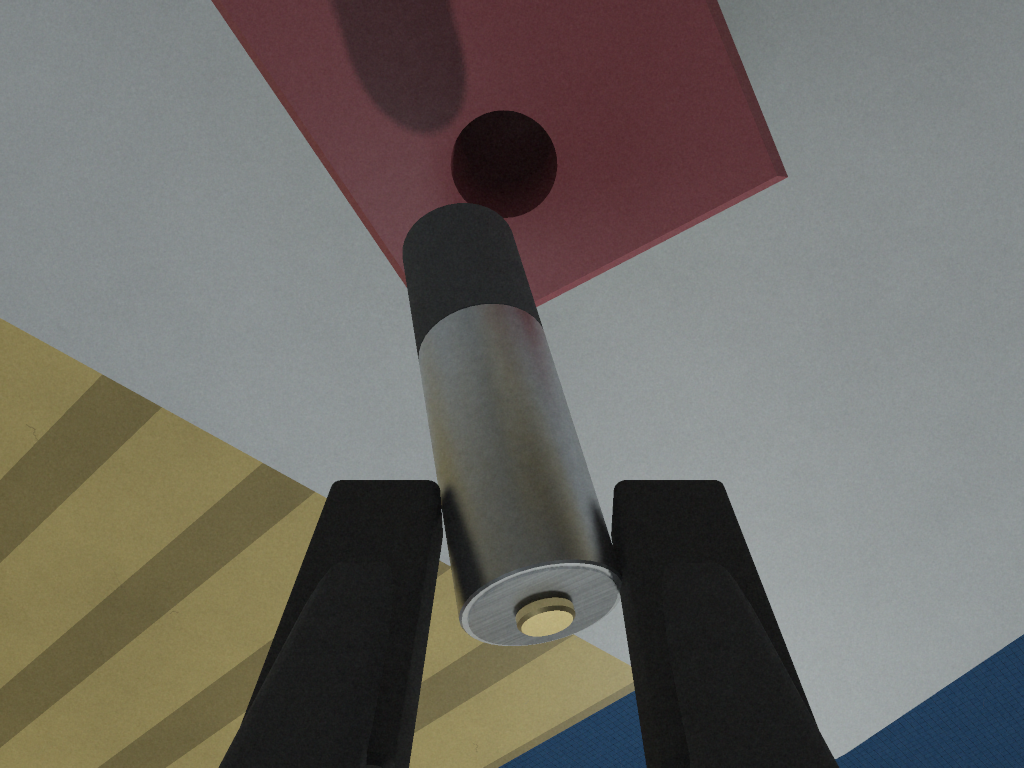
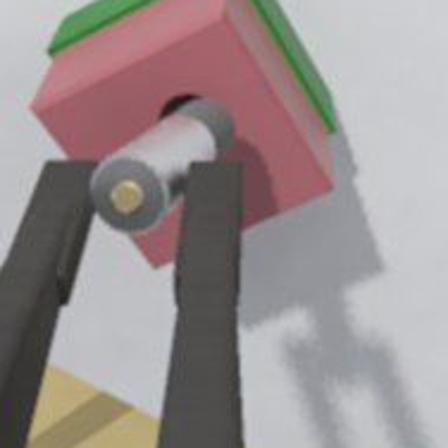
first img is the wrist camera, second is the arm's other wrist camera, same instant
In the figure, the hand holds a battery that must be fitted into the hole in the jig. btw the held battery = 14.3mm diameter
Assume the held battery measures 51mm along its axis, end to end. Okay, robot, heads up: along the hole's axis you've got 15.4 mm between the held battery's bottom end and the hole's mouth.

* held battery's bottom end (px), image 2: (206, 129)
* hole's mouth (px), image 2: (188, 119)

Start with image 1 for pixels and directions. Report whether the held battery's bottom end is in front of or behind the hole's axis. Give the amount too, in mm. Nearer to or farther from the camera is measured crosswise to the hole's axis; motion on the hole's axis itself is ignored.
7.6 mm behind

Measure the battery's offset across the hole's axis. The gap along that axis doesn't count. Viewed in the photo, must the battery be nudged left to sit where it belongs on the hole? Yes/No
No

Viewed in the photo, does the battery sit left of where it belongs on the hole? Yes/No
Yes

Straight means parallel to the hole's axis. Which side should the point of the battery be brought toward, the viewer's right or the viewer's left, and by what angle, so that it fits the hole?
The viewer's right, 15°

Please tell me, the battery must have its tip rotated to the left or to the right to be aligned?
To the right.

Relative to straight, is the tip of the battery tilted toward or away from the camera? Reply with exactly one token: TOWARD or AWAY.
TOWARD

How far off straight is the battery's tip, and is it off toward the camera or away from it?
16°, toward the camera
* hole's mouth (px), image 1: (503, 165)

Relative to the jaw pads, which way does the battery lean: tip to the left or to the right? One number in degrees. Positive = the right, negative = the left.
-11
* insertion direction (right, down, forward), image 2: [0.00, -0.43, 0.90]
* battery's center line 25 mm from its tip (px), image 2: (173, 157)
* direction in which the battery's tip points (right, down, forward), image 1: [-0.19, -0.72, 0.67]
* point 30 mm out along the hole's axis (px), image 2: (177, 191)
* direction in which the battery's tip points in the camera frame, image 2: [0.19, -0.12, 0.97]
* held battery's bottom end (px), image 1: (458, 249)
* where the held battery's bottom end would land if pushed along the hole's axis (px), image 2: (209, 96)
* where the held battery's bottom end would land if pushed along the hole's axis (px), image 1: (466, 213)
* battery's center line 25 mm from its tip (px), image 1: (492, 393)
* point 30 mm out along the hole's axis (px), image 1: (497, 234)

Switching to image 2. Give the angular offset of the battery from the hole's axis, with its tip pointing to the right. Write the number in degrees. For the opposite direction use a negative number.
14

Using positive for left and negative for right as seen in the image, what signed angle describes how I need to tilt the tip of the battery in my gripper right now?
14°

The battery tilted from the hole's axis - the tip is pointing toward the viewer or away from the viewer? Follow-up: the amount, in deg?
16° away

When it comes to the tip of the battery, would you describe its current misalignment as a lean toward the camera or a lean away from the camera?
Away
